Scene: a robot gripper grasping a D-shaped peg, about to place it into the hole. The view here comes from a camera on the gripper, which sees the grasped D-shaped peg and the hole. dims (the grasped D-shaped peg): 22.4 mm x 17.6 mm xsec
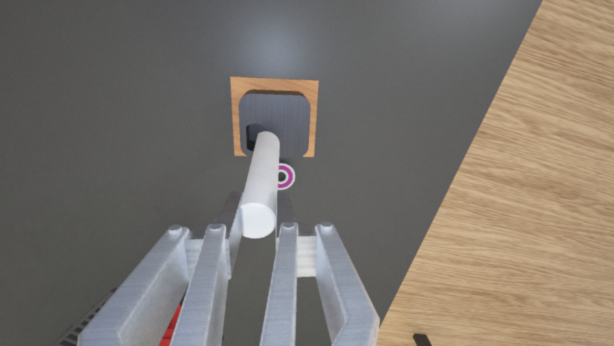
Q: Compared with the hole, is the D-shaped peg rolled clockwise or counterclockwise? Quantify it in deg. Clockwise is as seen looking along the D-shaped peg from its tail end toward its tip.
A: Counterclockwise, 1 degree
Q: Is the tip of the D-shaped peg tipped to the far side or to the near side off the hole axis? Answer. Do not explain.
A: Near side
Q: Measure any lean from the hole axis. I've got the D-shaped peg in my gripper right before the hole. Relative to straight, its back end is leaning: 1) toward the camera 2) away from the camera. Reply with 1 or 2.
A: 2
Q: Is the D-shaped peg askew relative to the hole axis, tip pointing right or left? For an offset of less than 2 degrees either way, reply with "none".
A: none
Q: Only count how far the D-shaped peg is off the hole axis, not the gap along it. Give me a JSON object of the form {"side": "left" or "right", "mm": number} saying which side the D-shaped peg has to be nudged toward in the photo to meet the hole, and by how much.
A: {"side": "left", "mm": 9.9}
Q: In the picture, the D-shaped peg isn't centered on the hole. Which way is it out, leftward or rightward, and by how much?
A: Rightward, 9.9 mm
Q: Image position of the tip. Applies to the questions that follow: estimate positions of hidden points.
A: (266, 143)
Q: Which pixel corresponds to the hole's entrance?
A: (255, 137)
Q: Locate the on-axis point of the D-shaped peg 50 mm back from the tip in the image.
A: (262, 170)
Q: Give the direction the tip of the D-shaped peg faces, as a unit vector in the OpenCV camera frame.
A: [-0.07, -0.46, 0.88]
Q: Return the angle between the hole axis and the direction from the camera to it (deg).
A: 16 degrees
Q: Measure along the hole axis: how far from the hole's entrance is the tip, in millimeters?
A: Can't tell exactly at this size: about 0 to 16 mm. A closer look would settle it.
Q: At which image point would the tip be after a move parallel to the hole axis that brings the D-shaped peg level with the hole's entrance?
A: (266, 139)
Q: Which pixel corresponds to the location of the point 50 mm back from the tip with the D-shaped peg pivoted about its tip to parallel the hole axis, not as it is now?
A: (264, 165)
